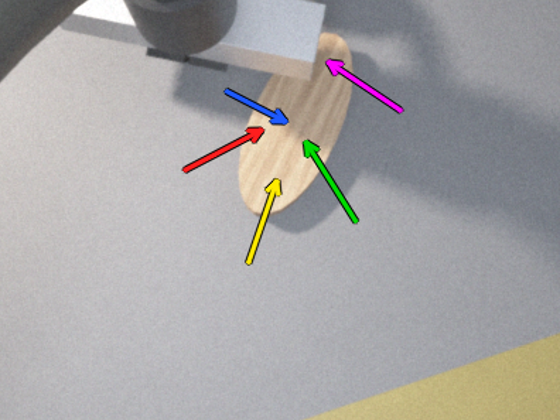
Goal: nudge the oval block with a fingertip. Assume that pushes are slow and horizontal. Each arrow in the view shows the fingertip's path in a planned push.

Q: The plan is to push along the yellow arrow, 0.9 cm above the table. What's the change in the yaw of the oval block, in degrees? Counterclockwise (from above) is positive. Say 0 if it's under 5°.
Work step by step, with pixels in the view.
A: The push goes from [248, 262] to [276, 181].
In the view, it goes mostly up.
The center of mass is at [295, 126].
The push's line passes through the center of mass.
Pushing up, through the center of mass, slides it with almost no turn.
Answer: 0
